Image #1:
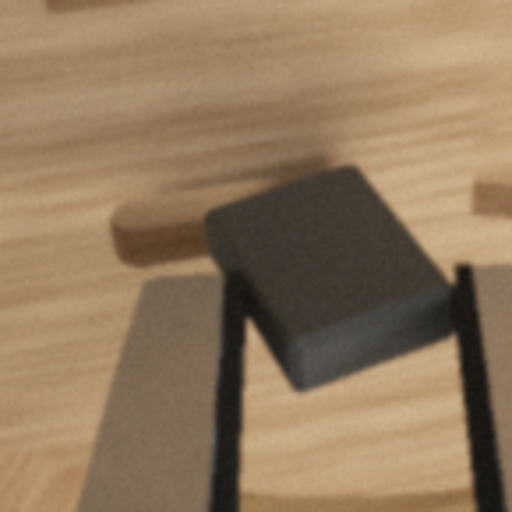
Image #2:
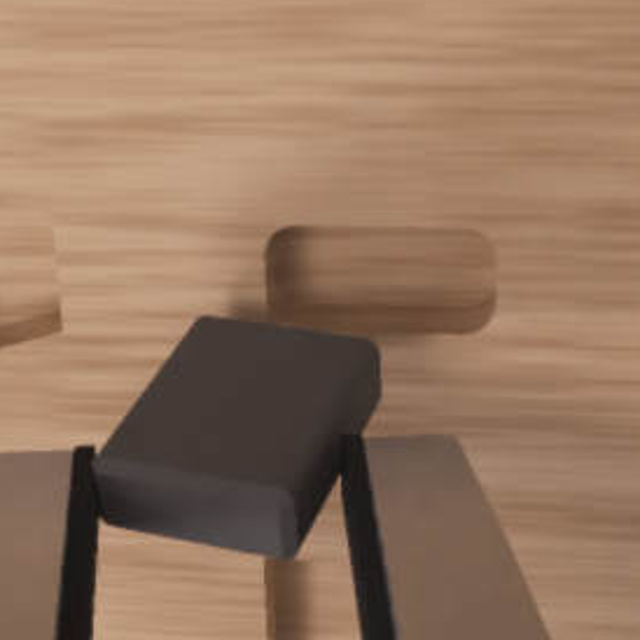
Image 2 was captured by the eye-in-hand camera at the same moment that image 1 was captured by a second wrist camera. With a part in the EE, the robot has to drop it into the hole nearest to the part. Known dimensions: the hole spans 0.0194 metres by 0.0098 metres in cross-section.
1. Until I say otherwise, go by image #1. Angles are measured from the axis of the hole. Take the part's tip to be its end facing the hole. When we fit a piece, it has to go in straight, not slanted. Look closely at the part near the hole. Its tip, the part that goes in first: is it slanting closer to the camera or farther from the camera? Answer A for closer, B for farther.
B
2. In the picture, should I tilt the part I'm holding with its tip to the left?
No
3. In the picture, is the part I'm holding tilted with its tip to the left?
Yes
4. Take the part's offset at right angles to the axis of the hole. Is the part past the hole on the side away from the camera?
No
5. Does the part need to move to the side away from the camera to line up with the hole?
Yes
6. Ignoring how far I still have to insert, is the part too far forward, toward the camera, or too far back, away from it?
It's too far forward.
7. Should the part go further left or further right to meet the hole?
left
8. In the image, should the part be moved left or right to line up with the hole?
Left
